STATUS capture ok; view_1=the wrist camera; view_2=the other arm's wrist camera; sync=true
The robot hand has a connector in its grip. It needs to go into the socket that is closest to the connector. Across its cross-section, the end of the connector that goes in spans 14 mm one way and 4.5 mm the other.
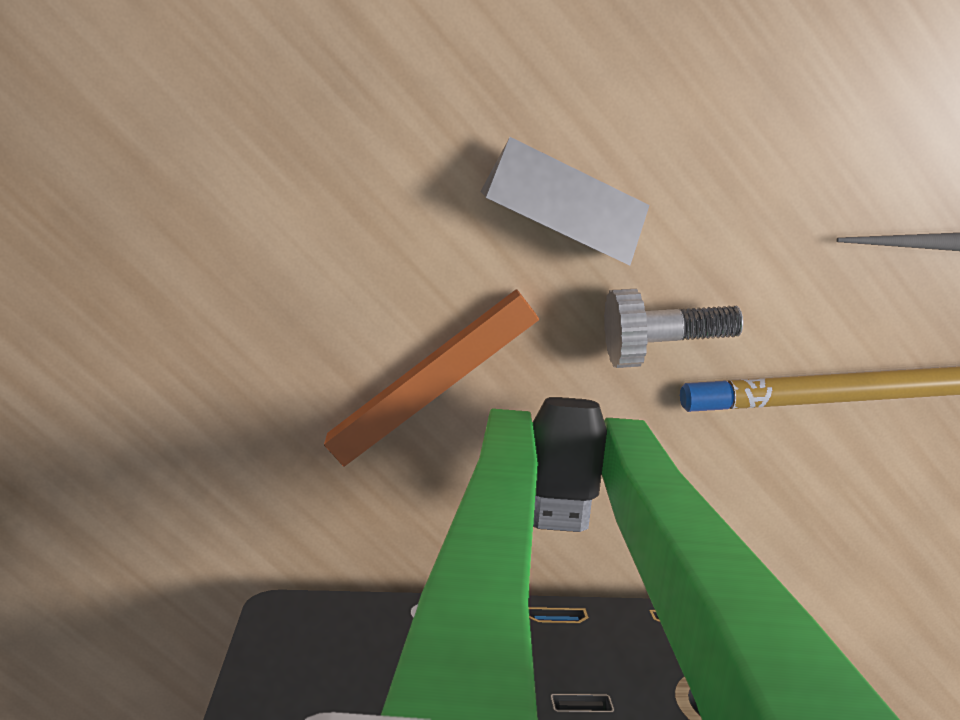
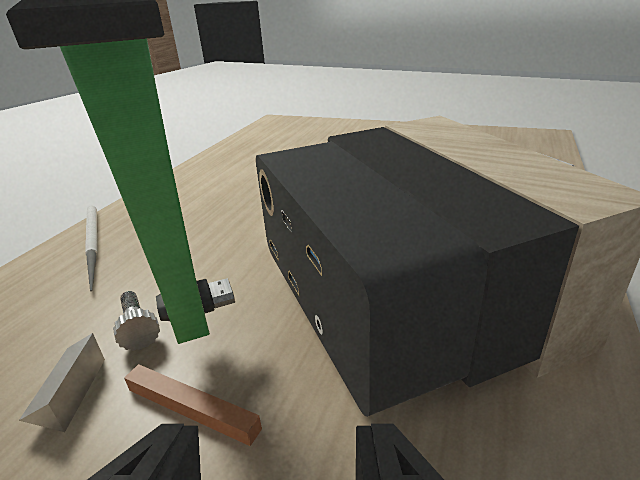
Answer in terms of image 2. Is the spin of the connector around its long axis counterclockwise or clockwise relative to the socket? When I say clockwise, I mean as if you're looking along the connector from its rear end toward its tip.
clockwise

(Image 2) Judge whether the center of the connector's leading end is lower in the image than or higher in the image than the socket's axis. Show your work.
Tip at (231, 288), socket at (293, 281)
Gap along the axis ≈ 29.3 mm
Pushed straight in, it lands at (294, 271)
Its miss has a component of 9.8 px up in the image
Scale that way ≈ 2.14 px/mm
Offset = 9.8 / 2.14 = 4.6 mm
=> higher

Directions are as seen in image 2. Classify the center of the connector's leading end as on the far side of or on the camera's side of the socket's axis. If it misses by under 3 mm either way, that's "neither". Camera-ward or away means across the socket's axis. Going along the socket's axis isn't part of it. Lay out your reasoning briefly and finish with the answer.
Image 2: tip at (231, 288), socket at (293, 281)
Image 1: tip at (558, 526), socket at (556, 615)
Let g be the gap along the axis, d the offset away from image 2's camera, and s the offset downward in image 2
s ≈ -4.6 mm
In image 2 it looks 26.9 mm out along the axis: 0.98 g + 0.21 d = 26.9
In image 1 it looks -2.1 mm across the axis (right is positive): 0.65 d - 0.76 s = -2.1
Solving: g = 29.3 mm, d = -8.6 mm
=> camera's side
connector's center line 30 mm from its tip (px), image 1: (571, 405)
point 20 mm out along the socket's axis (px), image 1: (565, 544)
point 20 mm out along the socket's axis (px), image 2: (252, 293)
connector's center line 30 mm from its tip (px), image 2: (160, 308)
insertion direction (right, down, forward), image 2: [0.92, -0.24, 0.30]
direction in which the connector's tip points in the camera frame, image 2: [0.92, -0.24, 0.30]
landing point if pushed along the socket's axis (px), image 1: (546, 635)
